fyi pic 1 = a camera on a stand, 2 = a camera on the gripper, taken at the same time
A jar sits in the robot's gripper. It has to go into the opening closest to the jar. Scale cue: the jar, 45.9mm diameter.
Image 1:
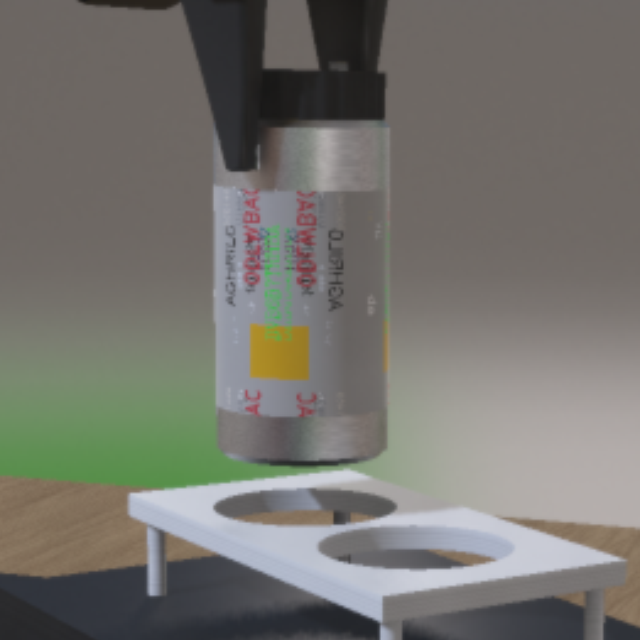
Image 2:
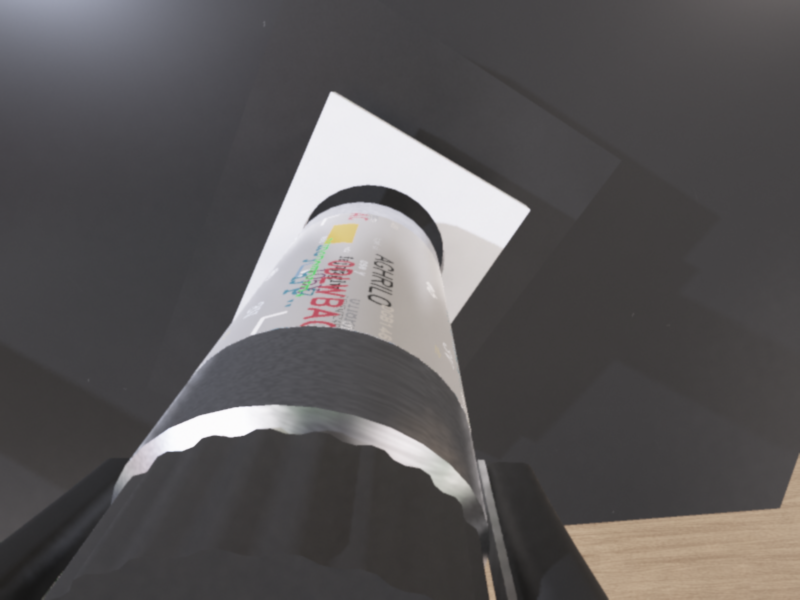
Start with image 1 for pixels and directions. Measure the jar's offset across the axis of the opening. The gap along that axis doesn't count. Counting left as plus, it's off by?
0.7 mm
